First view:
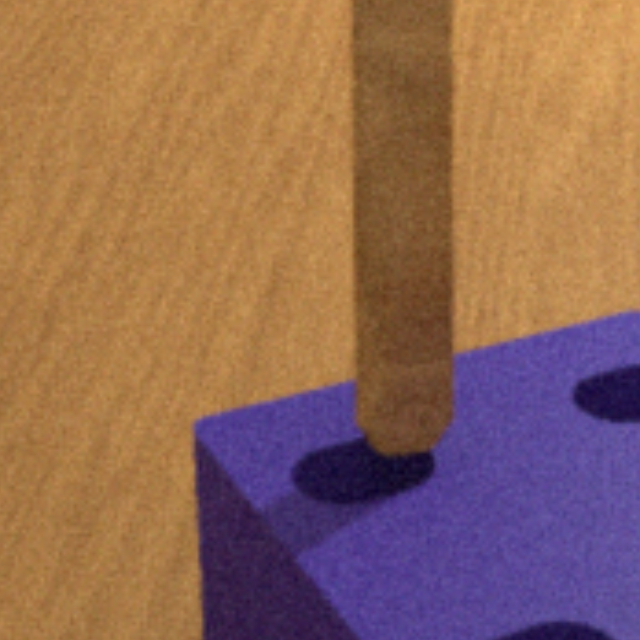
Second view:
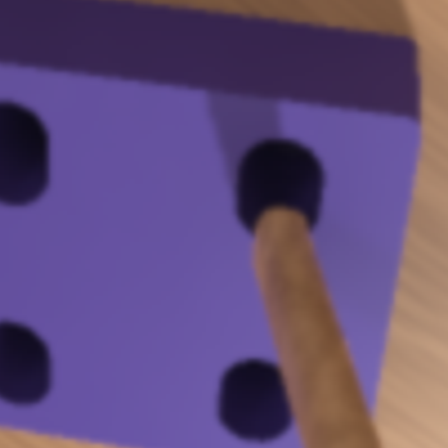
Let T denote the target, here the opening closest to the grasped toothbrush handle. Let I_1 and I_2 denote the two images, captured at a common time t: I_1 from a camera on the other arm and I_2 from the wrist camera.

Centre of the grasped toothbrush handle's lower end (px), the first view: [405, 448]
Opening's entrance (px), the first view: [364, 469]
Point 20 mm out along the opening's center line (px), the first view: [365, 341]
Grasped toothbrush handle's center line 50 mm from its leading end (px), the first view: [403, 80]
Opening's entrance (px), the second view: [279, 192]
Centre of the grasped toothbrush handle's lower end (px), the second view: [274, 228]
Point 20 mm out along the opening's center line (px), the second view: [266, 253]
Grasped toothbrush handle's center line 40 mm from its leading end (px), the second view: [327, 400]
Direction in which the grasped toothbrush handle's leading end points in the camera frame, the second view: [-0.24, -0.55, 0.80]
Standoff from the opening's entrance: 1.5 mm
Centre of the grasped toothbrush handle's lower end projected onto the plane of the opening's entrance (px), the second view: [275, 224]
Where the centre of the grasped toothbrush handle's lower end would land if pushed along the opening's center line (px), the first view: [405, 457]
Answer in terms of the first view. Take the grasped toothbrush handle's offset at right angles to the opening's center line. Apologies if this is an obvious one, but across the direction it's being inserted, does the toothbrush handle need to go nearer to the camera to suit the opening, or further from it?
nearer
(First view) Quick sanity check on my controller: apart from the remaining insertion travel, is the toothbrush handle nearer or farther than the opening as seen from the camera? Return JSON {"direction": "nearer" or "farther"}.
{"direction": "farther"}
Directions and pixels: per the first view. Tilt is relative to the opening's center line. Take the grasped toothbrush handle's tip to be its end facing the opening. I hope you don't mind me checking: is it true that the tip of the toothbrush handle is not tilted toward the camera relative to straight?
No
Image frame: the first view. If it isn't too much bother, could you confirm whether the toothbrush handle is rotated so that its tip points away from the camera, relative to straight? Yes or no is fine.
No
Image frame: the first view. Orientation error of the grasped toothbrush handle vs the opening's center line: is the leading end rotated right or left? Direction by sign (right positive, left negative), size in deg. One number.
1
